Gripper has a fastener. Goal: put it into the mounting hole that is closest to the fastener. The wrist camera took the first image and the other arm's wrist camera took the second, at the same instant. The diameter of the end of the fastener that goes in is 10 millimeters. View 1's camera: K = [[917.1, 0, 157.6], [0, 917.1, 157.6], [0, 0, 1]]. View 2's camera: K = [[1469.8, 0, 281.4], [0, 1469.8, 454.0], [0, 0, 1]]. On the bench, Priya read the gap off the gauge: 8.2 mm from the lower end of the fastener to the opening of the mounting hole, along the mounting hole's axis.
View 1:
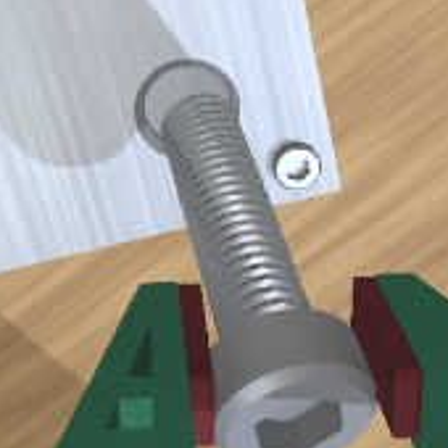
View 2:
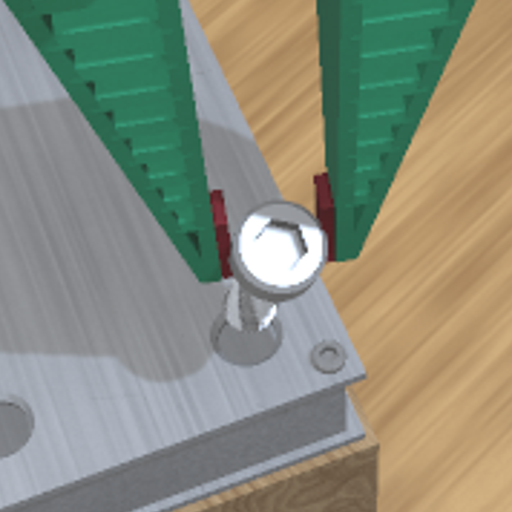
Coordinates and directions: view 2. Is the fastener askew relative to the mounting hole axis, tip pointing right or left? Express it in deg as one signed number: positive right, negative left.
-8
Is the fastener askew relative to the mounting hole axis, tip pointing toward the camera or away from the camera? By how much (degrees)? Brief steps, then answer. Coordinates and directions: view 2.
Tip at [247, 308]
30 mm back along its center line: [268, 268]
If it were straight, that would be at [236, 218]
The difference has a component of 47.5 px toward the camera
At about 4.93 px/mm, that's 47.5 / 4.93 = 9.6 mm
Its rear end leans asin(9.6 / 30) = 19° that way, so its tip points away from the camera
=> away, 19°
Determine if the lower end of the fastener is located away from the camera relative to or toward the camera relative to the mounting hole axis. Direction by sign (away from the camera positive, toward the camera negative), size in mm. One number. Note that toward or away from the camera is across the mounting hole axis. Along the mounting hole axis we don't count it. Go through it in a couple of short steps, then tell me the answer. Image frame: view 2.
View 2: tip at [247, 308], mounting hole at [246, 334]
View 1: tip at [198, 123], mounting hole at [187, 110]
Let g be the gap along the axis, d the offset away from view 2's camera, and s the offset to the right in view 2
s ≈ 0.9 mm
In view 2 it looks 4.9 mm out along the axis: 0.5 g + 0.87 d = 4.9
In view 1 it looks 1.8 mm out along the axis: 0.31 g - 0.94 d + 0.16 s = 1.8
Solving: g = 8.2 mm, d = 0.9 mm
=> +0.9
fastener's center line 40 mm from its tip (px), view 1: [284, 381]
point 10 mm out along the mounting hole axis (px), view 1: [191, 135]
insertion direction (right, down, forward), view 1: [-0.02, -0.36, 0.93]
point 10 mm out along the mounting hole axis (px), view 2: [243, 308]
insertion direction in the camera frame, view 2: [0.05, 0.42, 0.90]
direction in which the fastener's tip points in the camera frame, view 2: [-0.14, 0.13, 0.98]
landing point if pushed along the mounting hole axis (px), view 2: [250, 329]
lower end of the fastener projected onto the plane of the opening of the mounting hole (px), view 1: [194, 103]
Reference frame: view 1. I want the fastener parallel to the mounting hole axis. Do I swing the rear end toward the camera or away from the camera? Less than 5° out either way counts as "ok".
toward
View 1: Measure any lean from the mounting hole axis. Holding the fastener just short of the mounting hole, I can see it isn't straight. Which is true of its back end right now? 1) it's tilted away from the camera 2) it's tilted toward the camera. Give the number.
1
